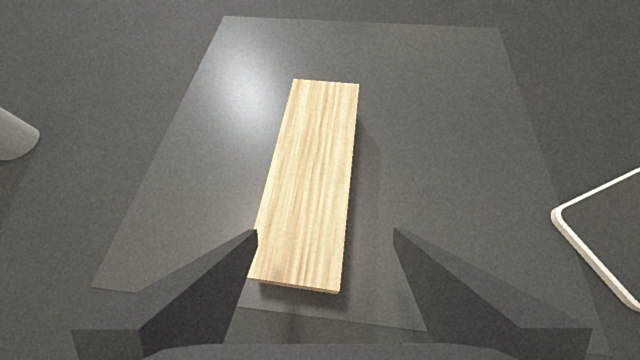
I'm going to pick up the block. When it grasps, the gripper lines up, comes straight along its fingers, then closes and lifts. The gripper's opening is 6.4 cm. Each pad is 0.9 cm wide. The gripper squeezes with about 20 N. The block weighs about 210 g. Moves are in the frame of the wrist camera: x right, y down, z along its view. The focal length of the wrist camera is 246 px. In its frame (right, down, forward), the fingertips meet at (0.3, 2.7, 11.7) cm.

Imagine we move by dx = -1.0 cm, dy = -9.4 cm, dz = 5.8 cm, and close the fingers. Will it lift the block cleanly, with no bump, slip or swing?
No

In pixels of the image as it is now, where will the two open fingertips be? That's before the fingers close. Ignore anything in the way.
(263, 85) and (354, 83)

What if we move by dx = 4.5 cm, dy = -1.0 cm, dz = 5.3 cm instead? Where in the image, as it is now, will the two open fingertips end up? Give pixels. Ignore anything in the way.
(341, 205) and (435, 203)

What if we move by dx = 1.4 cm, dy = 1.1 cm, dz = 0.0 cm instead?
(287, 260) and (422, 259)

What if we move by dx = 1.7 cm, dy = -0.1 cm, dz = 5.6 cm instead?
(301, 217) and (393, 216)
